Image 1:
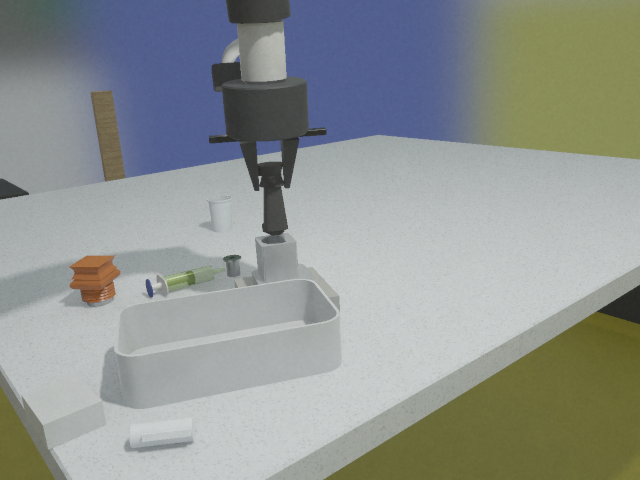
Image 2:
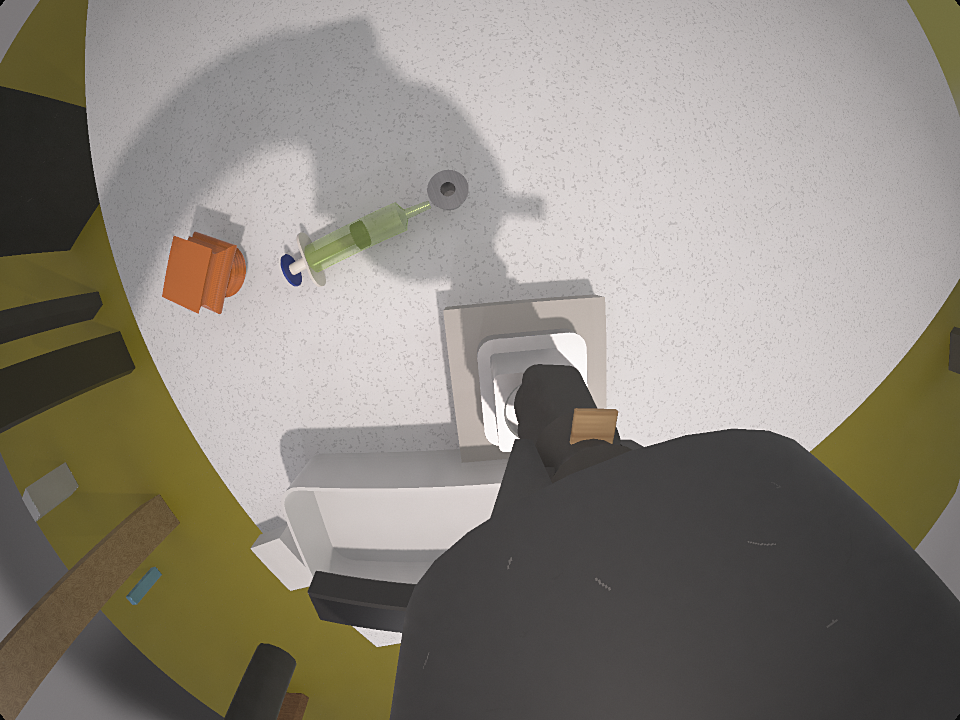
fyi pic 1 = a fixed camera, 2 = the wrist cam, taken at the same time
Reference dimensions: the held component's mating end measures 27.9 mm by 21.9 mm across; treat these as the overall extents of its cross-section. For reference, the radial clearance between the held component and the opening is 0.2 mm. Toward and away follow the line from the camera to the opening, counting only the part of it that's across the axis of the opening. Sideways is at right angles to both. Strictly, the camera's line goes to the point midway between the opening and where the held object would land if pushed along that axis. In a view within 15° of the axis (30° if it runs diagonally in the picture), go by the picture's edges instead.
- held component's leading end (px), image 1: (276, 233)
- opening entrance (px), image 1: (275, 239)
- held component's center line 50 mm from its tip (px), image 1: (272, 186)
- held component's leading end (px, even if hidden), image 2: (546, 399)
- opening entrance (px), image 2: (538, 411)
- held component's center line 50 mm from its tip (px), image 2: (575, 456)
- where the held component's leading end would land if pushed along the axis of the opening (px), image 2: (544, 396)
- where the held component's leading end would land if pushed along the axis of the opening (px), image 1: (276, 237)

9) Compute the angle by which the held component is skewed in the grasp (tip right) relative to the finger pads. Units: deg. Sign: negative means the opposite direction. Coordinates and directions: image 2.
0

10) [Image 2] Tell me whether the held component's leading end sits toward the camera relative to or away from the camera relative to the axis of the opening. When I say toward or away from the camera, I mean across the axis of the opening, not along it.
toward

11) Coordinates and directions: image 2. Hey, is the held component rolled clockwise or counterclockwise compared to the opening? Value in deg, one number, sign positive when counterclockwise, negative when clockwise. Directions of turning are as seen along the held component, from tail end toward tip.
-8

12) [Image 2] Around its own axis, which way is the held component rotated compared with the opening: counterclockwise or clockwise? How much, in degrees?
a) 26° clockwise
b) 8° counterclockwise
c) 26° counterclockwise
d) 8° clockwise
d

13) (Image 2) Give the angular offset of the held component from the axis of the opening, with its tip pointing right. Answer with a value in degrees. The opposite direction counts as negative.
0

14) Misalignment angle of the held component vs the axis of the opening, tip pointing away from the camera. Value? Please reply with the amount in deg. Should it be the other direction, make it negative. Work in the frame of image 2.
1

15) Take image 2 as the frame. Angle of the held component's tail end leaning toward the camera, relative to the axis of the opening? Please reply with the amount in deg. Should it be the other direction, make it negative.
1

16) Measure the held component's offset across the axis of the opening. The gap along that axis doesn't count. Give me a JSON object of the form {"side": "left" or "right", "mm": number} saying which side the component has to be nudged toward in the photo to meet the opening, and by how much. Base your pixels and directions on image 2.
{"side": "left", "mm": 5.0}

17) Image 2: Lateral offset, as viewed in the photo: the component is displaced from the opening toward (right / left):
Right
